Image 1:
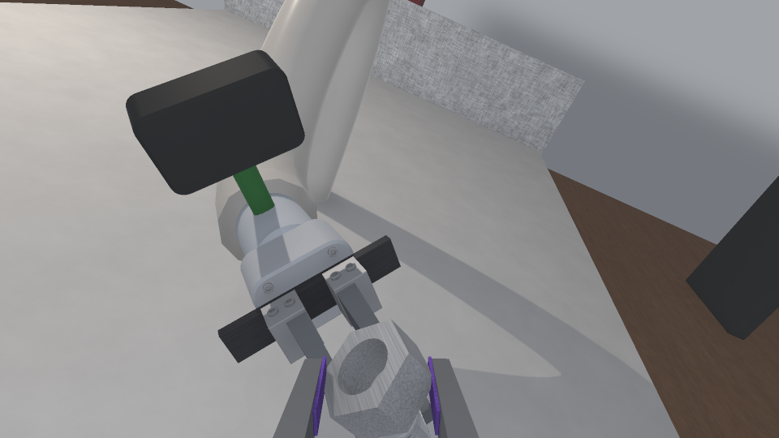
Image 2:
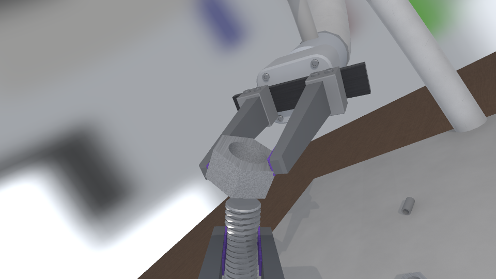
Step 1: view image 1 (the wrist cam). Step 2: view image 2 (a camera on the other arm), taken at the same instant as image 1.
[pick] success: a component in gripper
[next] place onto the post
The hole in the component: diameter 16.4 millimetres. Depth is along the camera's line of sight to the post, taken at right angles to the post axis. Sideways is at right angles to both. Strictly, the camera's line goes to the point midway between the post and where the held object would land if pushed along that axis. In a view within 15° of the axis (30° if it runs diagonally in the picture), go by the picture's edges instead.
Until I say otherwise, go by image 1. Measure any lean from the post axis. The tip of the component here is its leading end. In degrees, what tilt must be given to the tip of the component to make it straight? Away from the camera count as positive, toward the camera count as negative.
+12°

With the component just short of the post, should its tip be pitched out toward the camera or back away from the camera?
Back away from the camera

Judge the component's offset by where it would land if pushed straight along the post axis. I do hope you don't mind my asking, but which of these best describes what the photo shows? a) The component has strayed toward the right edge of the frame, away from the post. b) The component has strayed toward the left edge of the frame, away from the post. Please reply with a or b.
a

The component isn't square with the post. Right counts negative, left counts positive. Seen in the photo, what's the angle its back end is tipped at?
17°
